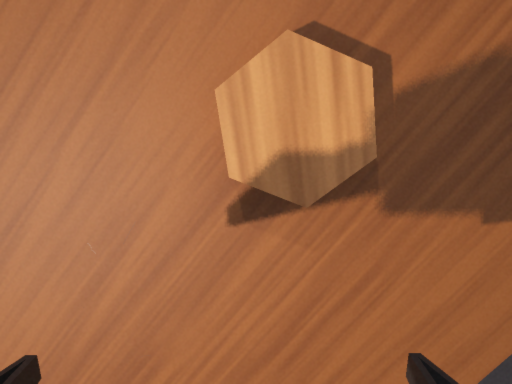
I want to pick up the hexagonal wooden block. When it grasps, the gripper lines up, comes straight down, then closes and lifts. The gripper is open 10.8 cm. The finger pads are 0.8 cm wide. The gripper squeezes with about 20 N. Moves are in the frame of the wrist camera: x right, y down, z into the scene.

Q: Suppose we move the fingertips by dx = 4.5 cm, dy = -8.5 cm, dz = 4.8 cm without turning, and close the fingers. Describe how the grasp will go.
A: It's held firmly, and lifts cleanly.

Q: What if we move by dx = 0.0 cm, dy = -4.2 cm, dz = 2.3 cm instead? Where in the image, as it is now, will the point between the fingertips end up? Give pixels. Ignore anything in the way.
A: (229, 217)

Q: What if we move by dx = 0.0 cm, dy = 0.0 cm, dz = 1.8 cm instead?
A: (228, 340)

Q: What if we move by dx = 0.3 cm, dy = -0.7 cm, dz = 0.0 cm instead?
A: (232, 342)
